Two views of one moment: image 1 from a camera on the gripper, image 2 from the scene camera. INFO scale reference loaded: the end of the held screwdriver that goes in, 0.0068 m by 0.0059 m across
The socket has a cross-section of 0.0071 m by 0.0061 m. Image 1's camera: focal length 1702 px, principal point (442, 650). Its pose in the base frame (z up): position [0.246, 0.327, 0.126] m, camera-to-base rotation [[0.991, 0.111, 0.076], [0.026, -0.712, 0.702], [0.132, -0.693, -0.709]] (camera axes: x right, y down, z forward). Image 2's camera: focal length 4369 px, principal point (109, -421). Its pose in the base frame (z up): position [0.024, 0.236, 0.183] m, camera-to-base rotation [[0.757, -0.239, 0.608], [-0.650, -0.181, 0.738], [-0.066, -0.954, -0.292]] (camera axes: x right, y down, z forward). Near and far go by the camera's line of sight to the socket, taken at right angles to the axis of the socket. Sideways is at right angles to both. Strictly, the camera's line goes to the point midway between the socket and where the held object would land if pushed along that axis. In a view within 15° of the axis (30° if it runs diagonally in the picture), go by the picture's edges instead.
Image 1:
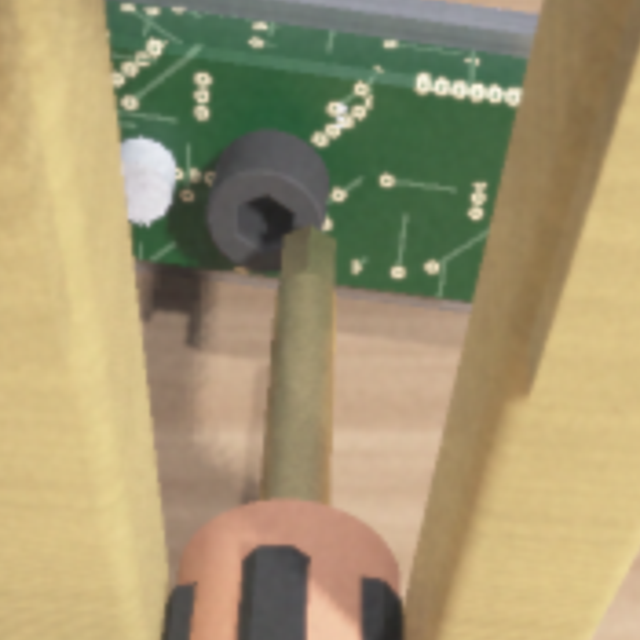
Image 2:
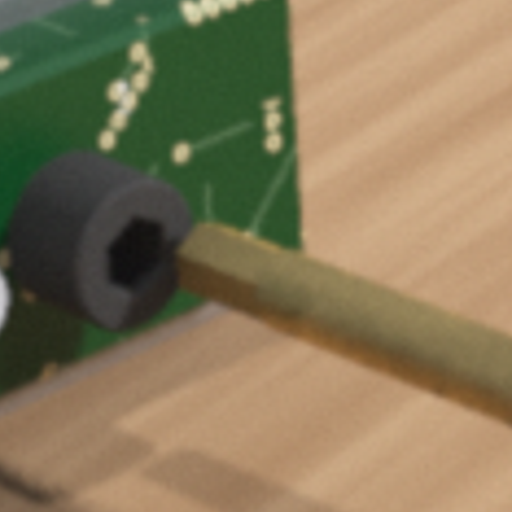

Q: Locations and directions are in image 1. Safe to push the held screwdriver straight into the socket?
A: Not yet. Tilt the held screwdriver's back end 3 degrees left, pivoting on its tip. Move the held screwdriver 5.4 mm left and 0.9 mm closer to the camera. Then guide it straight in.
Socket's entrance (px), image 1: (264, 224)
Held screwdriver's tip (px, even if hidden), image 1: (309, 248)
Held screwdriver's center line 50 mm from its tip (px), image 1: (292, 548)
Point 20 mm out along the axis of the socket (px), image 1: (245, 327)
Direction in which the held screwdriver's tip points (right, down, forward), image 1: [-0.02, -0.72, 0.70]
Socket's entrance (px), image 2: (137, 257)
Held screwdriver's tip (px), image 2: (199, 256)
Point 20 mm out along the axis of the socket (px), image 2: (300, 330)
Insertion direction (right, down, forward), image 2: [-0.65, -0.18, 0.74]
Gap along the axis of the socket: 1.8 mm
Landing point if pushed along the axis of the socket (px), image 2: (185, 250)
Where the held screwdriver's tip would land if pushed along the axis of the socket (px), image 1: (310, 240)

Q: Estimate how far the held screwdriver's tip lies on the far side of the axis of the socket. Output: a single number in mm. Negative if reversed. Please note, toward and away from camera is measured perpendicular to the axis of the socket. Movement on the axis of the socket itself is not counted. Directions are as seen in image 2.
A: 5.0

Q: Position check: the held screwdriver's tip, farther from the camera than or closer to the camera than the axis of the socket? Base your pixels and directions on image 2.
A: Farther
